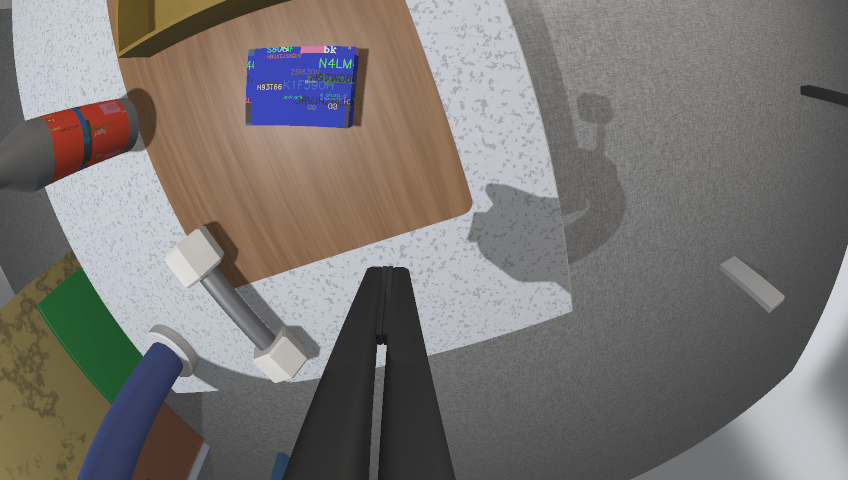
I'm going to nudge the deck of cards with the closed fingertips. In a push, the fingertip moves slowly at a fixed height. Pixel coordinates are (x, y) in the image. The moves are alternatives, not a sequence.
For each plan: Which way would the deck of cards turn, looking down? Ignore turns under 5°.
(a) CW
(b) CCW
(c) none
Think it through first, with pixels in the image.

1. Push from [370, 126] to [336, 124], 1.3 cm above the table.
Center of mass: [299, 86]
Looking along the push, its line passes 2.9 cm left of the center of mass.
Pushing on the left turns it clockwise.
Answer: a

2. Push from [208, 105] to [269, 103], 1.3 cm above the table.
Center of mass: [299, 86]
Looking along the push, its line passes 1.3 cm right of the center of mass.
Pushing on the right turns it counterclockwise.
Answer: b

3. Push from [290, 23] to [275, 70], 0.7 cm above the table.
Center of mass: [299, 86]
Looking along the push, its line passes 2.5 cm right of the center of mass.
Pushing on the right turns it counterclockwise.
Answer: b
